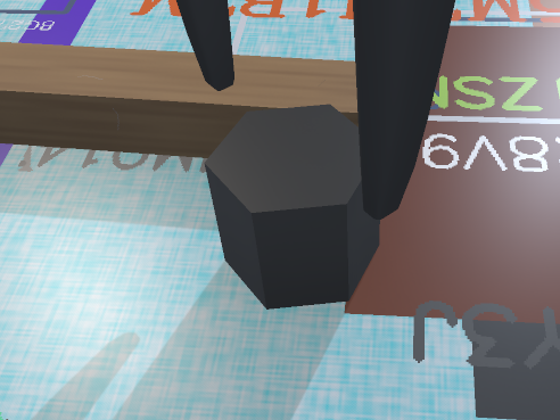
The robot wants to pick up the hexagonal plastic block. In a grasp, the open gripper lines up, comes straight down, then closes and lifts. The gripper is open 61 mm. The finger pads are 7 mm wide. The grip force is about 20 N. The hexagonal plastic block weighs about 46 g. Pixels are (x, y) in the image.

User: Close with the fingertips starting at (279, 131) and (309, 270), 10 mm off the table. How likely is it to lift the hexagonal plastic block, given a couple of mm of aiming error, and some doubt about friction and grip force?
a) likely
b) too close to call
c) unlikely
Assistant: c
